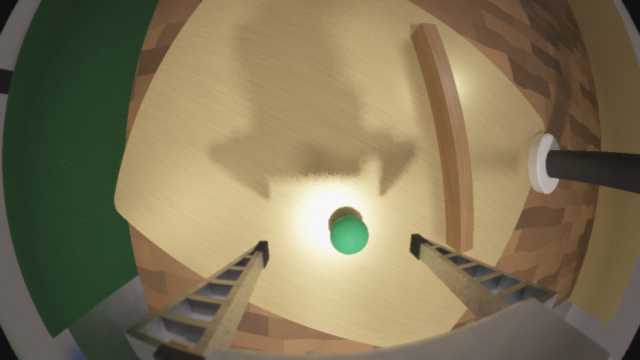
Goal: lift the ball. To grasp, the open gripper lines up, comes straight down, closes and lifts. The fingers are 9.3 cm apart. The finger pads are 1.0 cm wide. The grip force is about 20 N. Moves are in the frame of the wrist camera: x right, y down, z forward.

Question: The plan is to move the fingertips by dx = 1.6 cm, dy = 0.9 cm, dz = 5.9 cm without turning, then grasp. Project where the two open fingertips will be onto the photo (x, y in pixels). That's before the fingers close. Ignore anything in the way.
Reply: (301, 239) and (400, 234)

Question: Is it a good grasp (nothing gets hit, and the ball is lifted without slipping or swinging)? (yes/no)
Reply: yes

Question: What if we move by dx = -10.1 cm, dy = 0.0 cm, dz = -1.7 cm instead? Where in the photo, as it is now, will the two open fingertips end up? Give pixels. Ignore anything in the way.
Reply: (136, 241) and (249, 253)

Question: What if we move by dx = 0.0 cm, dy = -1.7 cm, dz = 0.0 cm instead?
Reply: (267, 223) and (411, 218)

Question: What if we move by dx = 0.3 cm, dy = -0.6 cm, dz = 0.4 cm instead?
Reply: (274, 239) and (412, 233)

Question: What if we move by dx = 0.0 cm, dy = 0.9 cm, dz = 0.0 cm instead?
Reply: (269, 262) and (408, 255)
